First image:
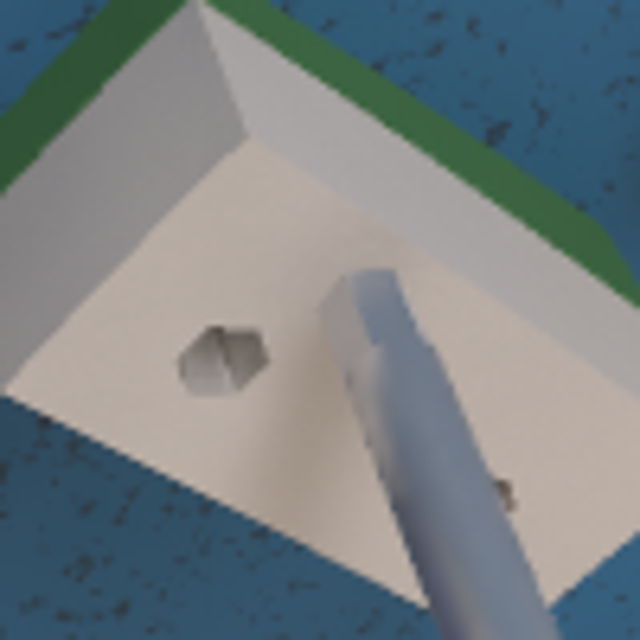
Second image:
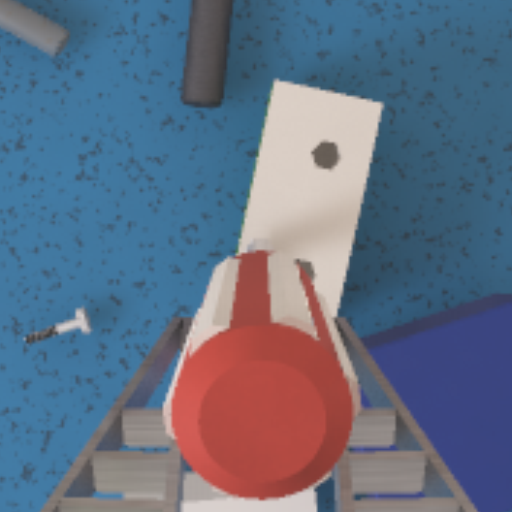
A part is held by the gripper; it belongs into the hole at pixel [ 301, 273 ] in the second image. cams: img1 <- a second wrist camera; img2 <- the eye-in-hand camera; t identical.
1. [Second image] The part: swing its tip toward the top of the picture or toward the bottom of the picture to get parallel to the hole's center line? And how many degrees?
down, 1°
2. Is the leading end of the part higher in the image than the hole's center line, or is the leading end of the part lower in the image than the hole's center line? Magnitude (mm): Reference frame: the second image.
higher, 6.0 mm
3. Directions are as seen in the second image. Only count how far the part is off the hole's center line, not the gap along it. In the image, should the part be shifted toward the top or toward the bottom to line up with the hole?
Toward the bottom
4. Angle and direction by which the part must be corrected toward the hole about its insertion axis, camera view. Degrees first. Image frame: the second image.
12° clockwise
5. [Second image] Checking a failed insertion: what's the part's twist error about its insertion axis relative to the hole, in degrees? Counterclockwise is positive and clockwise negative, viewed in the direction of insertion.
12°
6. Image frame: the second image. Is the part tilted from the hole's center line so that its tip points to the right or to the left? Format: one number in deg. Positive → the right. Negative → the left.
0
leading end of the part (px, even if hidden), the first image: (362, 299)
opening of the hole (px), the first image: (222, 362)
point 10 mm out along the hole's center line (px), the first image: (250, 441)
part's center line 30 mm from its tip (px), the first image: (466, 554)
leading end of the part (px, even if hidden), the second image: (260, 250)
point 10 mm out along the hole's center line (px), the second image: (302, 278)
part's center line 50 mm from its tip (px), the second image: (260, 278)
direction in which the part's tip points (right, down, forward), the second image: [0.00, -0.06, 1.00]
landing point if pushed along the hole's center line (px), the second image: (260, 249)
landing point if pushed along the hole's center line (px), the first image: (357, 286)
